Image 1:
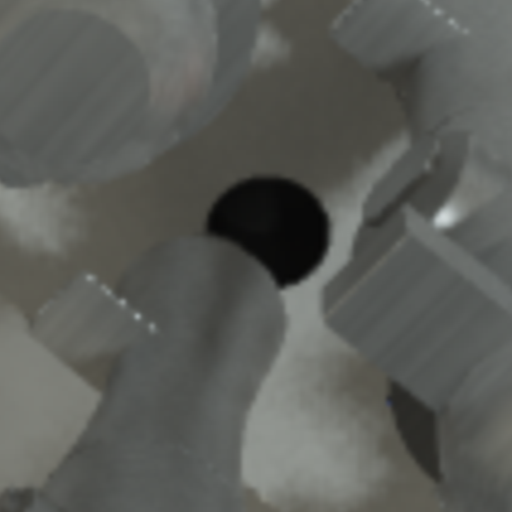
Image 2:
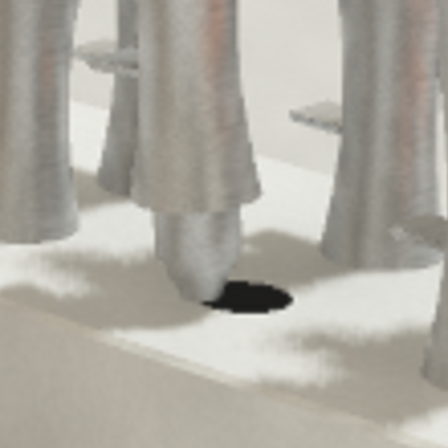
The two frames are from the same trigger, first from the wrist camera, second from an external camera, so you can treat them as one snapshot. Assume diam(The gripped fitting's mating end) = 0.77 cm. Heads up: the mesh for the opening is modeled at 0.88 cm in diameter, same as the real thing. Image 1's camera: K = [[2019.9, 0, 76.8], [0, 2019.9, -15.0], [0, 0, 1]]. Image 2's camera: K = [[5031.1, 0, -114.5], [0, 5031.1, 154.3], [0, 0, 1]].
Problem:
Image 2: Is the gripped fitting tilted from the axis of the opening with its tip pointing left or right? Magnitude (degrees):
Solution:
5 degrees right
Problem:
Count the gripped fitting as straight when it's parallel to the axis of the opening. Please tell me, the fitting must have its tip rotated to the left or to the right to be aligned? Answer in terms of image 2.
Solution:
To the left.
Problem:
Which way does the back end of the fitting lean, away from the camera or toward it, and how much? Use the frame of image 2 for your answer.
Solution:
Away from the camera, 2 degrees.
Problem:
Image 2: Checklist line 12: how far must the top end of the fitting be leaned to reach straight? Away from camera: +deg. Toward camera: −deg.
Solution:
-2°
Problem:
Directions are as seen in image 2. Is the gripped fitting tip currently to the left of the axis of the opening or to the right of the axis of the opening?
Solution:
left
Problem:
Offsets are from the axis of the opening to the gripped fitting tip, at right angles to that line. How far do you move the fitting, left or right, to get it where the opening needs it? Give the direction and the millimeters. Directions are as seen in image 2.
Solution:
3.7 mm right
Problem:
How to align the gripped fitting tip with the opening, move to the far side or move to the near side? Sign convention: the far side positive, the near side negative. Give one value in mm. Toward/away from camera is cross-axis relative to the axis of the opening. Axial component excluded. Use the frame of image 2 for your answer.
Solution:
1.9
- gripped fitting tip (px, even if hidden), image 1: (213, 260)
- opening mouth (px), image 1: (267, 233)
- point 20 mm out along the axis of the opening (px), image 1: (270, 377)
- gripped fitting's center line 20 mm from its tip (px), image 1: (177, 396)
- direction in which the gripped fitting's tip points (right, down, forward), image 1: [0.17, -0.28, 0.94]
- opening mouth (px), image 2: (243, 297)
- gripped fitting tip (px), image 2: (201, 297)
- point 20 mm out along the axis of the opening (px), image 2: (253, 80)
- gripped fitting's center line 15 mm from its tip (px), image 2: (192, 132)
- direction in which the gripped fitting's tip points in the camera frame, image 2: [0.06, 0.96, 0.25]
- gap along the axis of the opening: 0.5 mm
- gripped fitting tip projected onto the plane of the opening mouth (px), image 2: (200, 302)
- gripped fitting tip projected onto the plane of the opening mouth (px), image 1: (213, 257)
